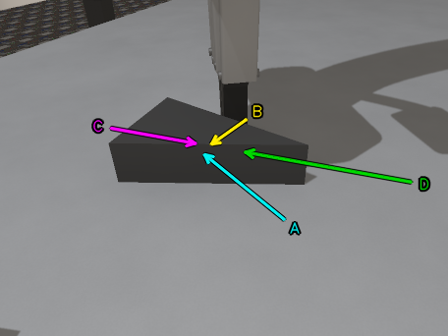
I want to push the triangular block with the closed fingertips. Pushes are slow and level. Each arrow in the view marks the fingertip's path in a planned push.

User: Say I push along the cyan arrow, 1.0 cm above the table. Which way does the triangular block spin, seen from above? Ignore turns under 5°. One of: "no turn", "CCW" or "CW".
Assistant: CCW
